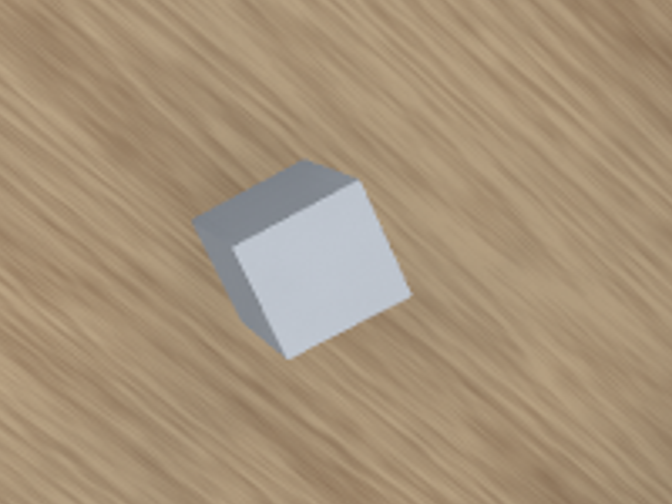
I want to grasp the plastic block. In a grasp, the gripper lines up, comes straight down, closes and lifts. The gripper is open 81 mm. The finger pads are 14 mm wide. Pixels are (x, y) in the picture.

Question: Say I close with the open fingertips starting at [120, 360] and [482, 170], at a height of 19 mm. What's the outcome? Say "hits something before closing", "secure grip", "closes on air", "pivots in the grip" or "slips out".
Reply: secure grip
